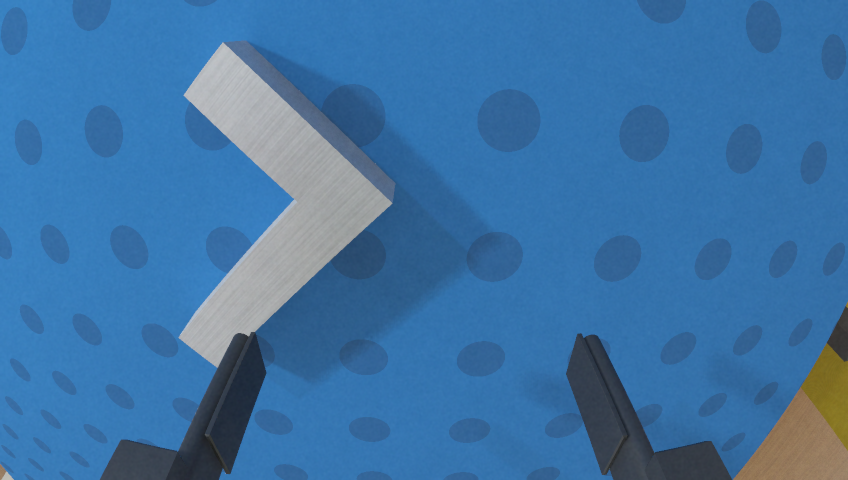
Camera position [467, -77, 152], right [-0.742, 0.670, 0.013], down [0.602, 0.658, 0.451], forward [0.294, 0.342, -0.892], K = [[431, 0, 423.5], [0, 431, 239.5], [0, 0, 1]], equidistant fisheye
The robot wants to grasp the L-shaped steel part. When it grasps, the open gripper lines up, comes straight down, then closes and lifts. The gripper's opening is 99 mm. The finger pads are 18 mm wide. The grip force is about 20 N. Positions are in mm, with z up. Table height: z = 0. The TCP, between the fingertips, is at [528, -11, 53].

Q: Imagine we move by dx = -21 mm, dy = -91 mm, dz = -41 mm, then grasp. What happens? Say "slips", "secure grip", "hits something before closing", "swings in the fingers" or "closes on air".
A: swings in the fingers

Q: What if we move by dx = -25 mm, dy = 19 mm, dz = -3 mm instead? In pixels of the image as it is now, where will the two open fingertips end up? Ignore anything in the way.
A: [357, 343] and [651, 334]

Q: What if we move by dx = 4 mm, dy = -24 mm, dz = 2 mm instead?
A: [193, 315] and [521, 322]

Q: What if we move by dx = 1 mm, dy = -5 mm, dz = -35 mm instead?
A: [276, 284] and [536, 286]

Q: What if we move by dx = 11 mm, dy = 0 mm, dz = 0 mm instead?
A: [243, 368] and [542, 372]
